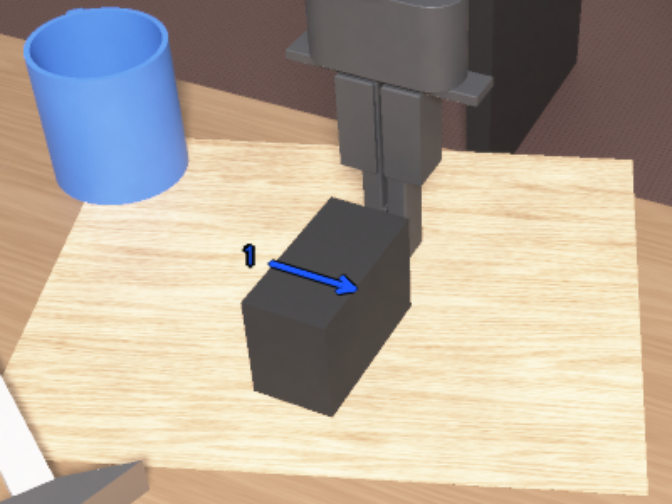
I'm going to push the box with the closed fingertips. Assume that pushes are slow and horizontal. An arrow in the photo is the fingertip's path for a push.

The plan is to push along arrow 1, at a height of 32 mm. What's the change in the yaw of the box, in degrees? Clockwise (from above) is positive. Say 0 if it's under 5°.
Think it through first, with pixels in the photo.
The push goes from [271, 263] to [353, 288].
In the photo, it goes mostly right.
The center of mass is at [331, 304].
The push's line passes above the center of mass.
Pushing right, above the center of mass, turns it clockwise.
Answer: 31
